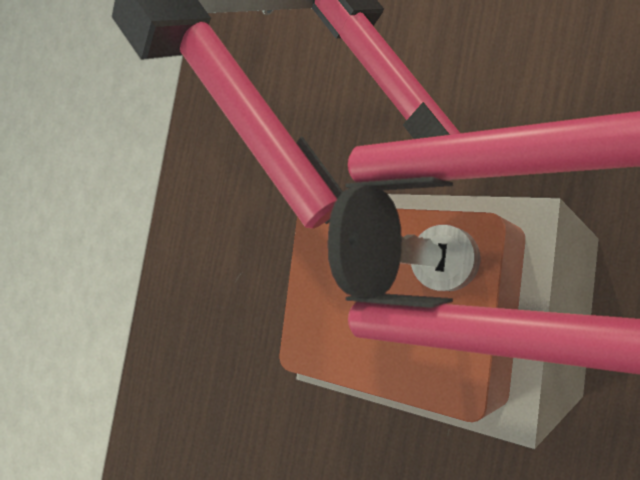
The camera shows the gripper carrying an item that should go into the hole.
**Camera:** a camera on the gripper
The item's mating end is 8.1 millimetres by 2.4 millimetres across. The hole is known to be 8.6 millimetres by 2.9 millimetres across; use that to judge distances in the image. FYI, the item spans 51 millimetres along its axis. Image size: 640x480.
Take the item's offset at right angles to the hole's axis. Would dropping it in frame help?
Yes
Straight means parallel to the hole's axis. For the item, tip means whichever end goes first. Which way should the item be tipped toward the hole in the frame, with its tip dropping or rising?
dropping
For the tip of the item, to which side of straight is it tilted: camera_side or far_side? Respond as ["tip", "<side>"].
["tip", "camera_side"]
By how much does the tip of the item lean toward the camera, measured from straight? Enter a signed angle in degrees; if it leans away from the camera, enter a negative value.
5°
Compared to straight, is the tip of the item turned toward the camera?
Yes
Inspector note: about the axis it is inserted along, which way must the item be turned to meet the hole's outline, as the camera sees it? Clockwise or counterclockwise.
clockwise
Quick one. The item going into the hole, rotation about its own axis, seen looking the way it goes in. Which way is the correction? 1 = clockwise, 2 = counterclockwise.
1
